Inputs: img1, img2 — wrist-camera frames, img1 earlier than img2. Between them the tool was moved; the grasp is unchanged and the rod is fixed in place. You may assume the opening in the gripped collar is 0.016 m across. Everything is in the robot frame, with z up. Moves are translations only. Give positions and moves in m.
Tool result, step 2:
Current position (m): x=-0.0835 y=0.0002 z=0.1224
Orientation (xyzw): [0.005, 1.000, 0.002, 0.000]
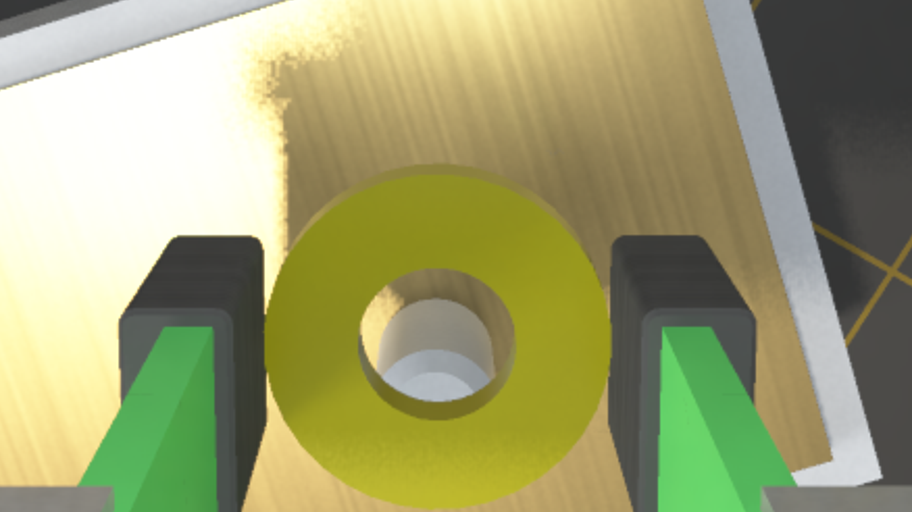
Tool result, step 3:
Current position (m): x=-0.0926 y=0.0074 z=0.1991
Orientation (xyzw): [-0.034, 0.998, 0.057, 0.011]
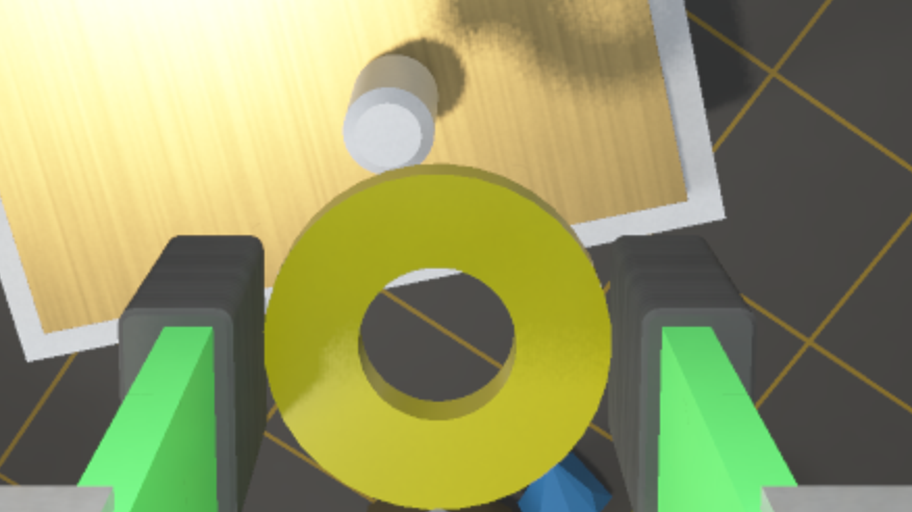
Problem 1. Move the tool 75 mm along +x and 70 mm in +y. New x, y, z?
x=-0.0176 y=0.0774 z=0.1991
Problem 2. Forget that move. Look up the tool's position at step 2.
x=-0.0835 y=0.0002 z=0.1224
